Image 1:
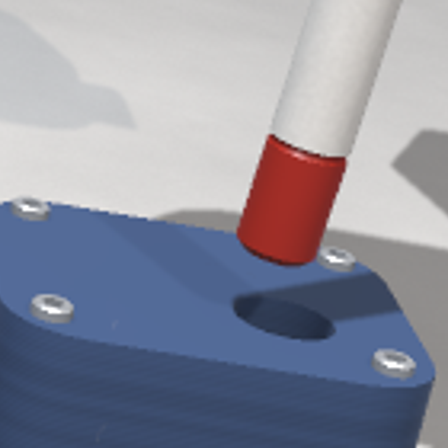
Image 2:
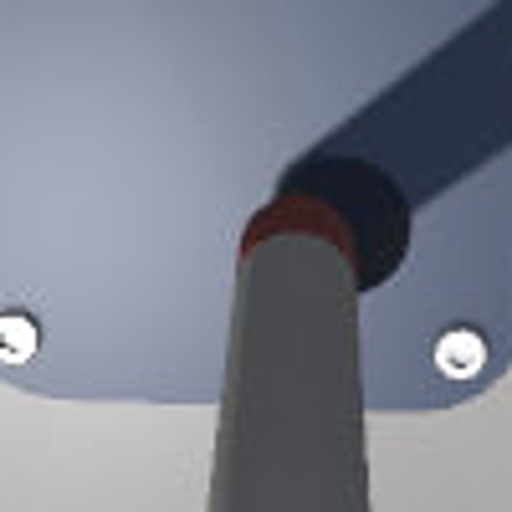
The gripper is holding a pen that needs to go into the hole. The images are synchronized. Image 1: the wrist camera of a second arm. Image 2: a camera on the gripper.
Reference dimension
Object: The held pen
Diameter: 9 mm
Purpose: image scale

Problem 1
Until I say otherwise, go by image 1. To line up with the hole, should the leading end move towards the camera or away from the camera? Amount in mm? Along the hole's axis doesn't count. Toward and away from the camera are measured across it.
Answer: 0.9 mm away
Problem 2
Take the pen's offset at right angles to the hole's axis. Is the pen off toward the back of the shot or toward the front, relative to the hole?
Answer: Toward the front
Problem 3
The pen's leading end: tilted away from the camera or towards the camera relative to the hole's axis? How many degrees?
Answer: 1 deg towards
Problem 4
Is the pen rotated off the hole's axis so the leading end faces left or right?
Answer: Left
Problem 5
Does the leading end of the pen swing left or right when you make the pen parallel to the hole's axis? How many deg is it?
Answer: 4 deg right
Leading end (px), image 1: (273, 253)
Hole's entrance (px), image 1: (284, 318)
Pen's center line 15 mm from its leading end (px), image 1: (315, 126)
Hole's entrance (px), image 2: (340, 227)
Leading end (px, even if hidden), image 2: (296, 249)
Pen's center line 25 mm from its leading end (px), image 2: (293, 336)
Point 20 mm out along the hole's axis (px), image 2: (322, 289)
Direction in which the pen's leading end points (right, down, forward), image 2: [0.02, -0.36, 0.93]
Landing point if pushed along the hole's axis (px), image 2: (304, 228)
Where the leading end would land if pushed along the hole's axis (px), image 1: (258, 314)
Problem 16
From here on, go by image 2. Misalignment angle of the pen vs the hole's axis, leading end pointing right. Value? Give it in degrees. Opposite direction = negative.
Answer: -4
